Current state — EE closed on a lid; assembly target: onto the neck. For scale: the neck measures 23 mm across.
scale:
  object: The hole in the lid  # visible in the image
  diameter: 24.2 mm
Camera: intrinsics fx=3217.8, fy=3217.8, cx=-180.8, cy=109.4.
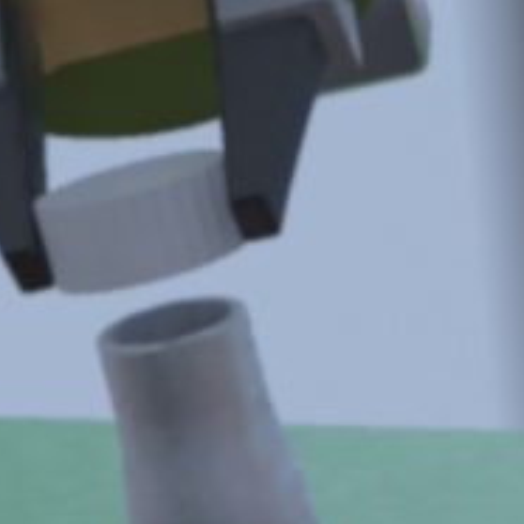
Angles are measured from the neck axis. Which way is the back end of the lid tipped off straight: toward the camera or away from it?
The back end is tipped away from the camera.
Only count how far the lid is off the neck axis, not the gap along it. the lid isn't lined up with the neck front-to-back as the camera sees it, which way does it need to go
back, away from the camera
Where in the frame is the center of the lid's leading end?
[153, 263]
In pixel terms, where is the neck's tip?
[170, 322]
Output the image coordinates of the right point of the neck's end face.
[243, 304]
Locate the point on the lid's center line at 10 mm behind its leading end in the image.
[134, 198]
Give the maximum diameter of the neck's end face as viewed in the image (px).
149
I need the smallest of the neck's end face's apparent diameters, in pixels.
41
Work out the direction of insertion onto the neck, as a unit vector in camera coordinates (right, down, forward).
[0.26, 0.95, 0.19]
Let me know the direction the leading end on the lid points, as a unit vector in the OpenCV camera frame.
[0.27, 0.96, 0.11]
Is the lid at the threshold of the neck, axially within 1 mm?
No
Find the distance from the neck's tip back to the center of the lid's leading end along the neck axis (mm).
10.2
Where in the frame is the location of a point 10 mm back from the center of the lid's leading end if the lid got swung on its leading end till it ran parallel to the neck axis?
[136, 199]
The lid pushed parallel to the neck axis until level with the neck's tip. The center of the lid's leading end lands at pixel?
[169, 328]
